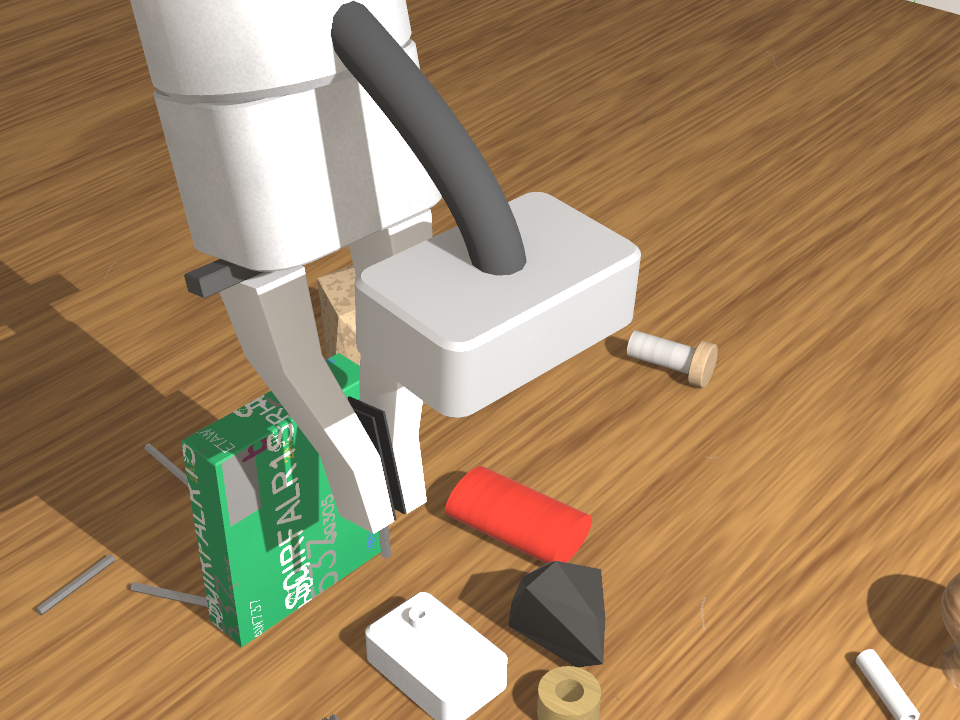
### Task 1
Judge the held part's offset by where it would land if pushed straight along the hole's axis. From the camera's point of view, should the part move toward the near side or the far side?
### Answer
Toward the far side.
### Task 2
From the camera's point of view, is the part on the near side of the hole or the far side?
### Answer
The near side.
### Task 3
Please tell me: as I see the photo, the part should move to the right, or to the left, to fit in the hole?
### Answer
To the right
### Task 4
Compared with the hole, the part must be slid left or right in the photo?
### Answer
Right
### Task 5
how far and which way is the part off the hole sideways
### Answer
10.7 mm left
